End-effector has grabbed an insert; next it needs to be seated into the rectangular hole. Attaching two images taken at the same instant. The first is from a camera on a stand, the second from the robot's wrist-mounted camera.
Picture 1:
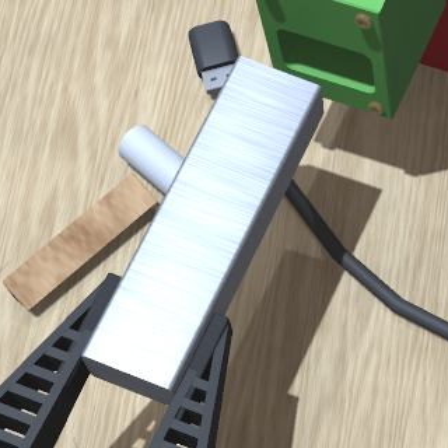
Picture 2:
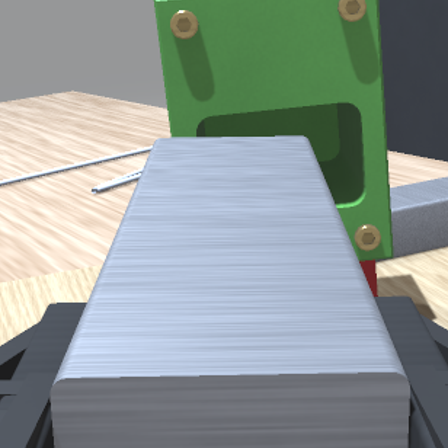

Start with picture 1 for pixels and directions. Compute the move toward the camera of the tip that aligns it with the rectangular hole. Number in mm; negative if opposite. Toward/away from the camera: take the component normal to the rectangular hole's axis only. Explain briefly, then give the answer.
Tip at [281, 85], rectangular hole at [326, 61]
Gap along the axis ≈ 13.7 mm
Pushed straight in, it lands at [297, 53]
Its miss has a component of 6.4 px away from the camera
Scale that way ≈ 1.52 px/mm
Offset = 6.4 / 1.52 = 4.2 mm
=> 4.2
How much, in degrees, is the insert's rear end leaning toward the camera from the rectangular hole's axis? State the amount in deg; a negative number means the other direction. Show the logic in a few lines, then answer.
If it were straight, the insert would be seen about 61° from end-on
It's seen about 62° from end-on
Its rear end leans 62 - 61 = 1° away from the camera, so its tip points toward the camera
=> -1
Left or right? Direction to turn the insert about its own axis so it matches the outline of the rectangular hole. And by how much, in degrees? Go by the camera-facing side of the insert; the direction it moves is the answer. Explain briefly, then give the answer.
Across its tip, its midline runs from [240, 70] to [323, 101]
Matched to the rectangular hole, that would run from [240, 72] to [322, 99]
So it's rolled about 5° right
=> Left, 5°
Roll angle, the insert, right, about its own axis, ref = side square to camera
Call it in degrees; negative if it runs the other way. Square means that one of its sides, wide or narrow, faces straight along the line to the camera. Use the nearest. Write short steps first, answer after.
Across its tip, its midline runs from [240, 70] to [323, 101]
Square to the camera, that would run from [240, 63] to [321, 108]
So it's rolled about 18° left
=> -18
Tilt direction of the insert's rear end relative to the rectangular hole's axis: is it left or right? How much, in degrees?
0°
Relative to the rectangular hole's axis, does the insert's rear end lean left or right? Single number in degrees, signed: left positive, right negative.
0
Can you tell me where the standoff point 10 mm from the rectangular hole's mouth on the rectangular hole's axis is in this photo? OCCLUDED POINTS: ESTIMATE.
[314, 85]
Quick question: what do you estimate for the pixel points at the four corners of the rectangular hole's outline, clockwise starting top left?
[275, 26], [370, 56], [376, 95], [284, 67]
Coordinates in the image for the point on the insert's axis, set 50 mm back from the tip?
[218, 209]
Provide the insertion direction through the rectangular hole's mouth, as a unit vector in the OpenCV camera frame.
[0.36, -0.88, 0.32]
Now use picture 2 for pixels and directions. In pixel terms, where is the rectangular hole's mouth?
[282, 162]
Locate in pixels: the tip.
[232, 182]
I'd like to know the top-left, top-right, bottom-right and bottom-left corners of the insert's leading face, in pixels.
[153, 138], [309, 135], [309, 226], [156, 228]
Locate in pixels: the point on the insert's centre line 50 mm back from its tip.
[232, 256]
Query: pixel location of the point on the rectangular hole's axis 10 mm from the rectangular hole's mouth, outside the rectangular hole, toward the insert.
[285, 171]
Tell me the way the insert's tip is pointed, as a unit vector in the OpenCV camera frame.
[-0.02, -0.31, 0.95]
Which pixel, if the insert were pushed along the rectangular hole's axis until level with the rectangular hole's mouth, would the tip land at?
[231, 168]
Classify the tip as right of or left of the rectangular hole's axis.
Left
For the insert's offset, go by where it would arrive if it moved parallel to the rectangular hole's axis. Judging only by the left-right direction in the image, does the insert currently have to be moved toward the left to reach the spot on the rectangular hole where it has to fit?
No
